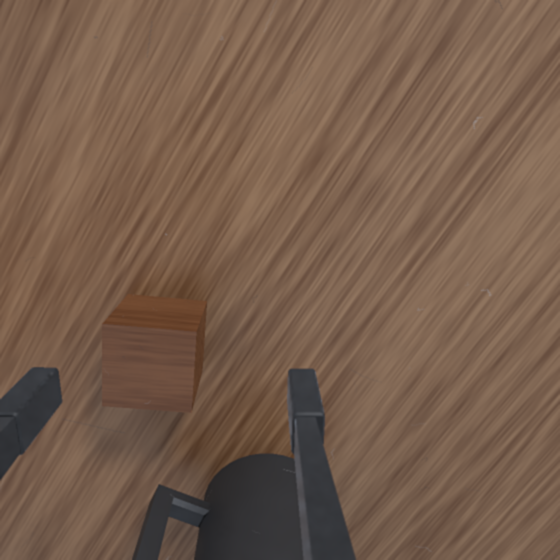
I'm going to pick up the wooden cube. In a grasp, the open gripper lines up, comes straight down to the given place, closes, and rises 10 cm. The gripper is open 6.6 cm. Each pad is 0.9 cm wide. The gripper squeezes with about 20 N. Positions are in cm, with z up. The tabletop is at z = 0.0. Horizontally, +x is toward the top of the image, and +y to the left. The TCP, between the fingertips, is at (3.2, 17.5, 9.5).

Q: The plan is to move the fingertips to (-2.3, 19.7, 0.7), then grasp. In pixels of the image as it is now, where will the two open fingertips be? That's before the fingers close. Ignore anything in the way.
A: (102, 397) and (235, 397)

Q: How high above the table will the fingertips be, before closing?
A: 0.7 cm

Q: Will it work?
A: No

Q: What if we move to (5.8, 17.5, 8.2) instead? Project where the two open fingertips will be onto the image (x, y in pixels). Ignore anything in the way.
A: (67, 286) and (285, 288)

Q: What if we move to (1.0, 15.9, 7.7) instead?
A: (138, 415) and (329, 416)

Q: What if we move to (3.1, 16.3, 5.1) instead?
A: (140, 329) and (312, 330)

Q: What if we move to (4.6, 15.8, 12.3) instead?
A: (76, 391) and (363, 392)

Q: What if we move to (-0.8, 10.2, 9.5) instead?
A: (307, 493) and (509, 492)
